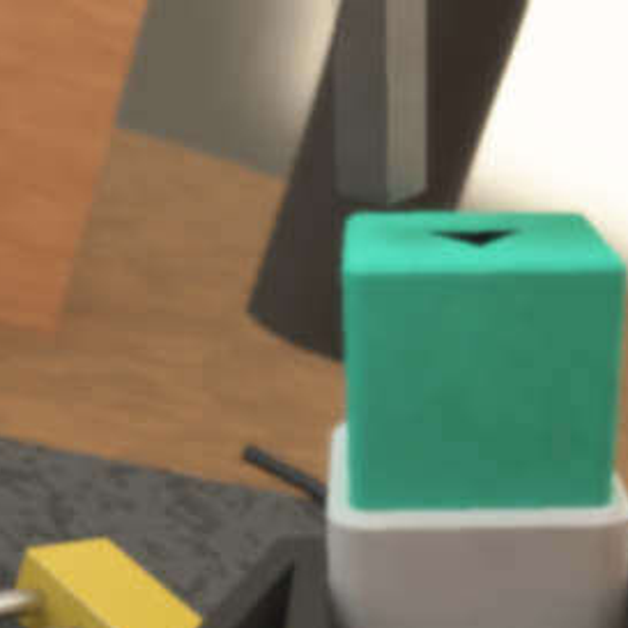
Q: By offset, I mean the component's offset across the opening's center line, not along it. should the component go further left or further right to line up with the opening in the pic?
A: further right
